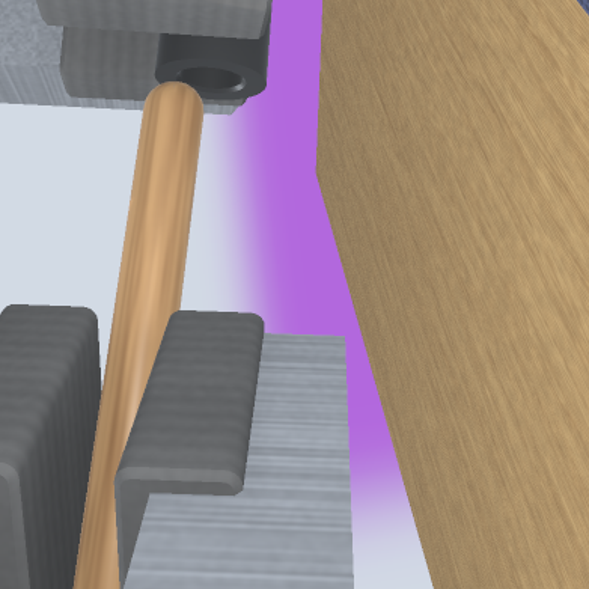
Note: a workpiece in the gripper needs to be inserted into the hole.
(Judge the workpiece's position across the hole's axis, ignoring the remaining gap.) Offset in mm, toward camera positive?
0.6 mm
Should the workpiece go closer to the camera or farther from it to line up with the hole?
Farther
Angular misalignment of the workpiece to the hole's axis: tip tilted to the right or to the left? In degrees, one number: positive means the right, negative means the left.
+1
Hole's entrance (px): (210, 80)
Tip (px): (177, 84)
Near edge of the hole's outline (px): (212, 69)
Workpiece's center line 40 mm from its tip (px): (116, 541)
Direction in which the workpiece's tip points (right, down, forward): [0.07, -0.94, 0.33]
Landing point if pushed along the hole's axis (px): (178, 74)
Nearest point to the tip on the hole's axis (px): (210, 89)
